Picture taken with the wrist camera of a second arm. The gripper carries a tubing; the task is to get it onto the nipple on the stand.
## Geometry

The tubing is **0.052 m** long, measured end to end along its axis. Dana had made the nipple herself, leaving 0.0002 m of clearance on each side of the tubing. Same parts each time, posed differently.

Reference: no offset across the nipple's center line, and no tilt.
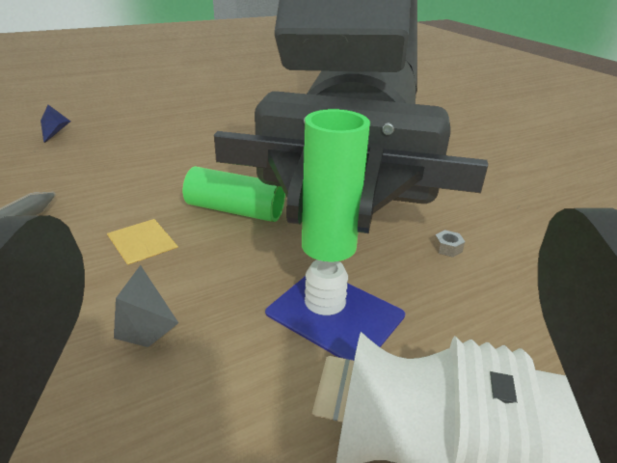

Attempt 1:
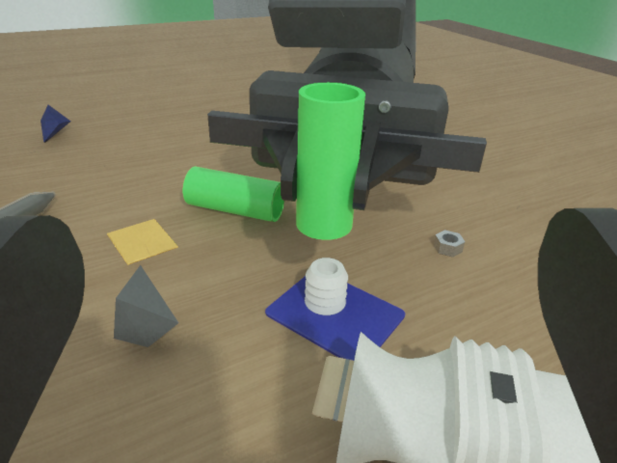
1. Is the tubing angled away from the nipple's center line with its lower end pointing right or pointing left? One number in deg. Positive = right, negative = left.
0.0
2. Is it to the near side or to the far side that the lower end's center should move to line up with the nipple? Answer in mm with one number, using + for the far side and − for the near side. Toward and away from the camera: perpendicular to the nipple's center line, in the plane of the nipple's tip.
-1

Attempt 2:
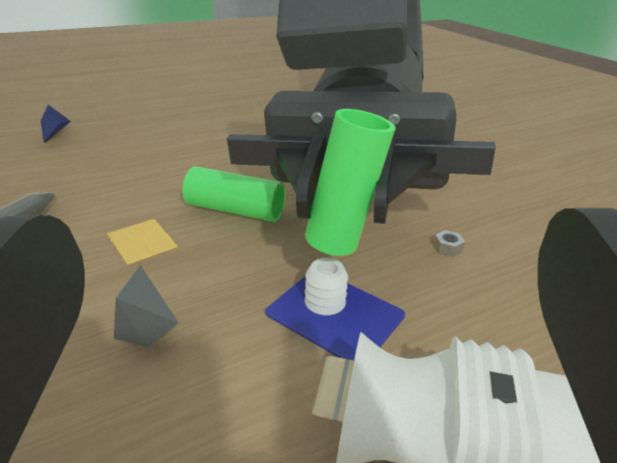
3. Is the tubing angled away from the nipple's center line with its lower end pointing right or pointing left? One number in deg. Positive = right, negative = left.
-10.3
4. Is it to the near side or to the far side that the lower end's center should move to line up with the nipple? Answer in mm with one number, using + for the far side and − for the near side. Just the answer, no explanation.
-6

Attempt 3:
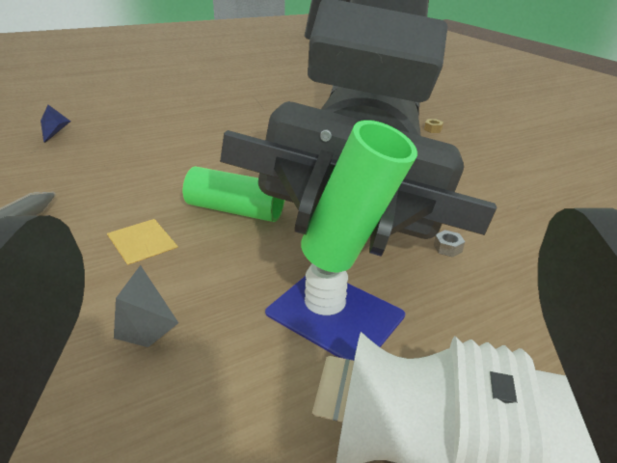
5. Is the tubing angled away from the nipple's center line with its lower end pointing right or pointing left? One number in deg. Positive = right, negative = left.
-17.8
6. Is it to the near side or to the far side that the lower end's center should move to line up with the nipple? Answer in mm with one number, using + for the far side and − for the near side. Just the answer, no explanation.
6

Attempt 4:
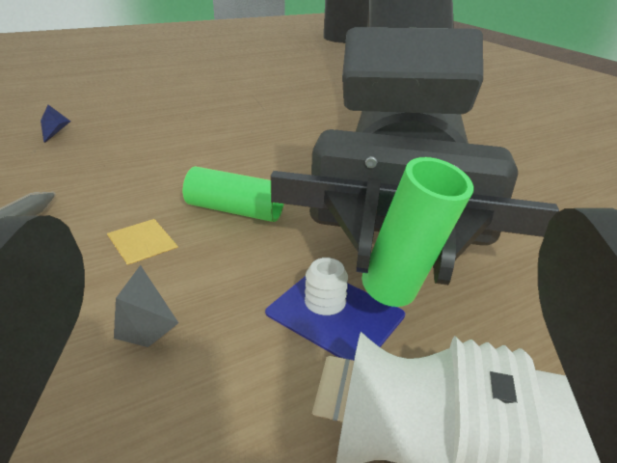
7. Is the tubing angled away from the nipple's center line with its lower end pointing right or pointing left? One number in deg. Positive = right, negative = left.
-10.6
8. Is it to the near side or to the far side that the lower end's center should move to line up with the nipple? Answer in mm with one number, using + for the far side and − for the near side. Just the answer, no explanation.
9
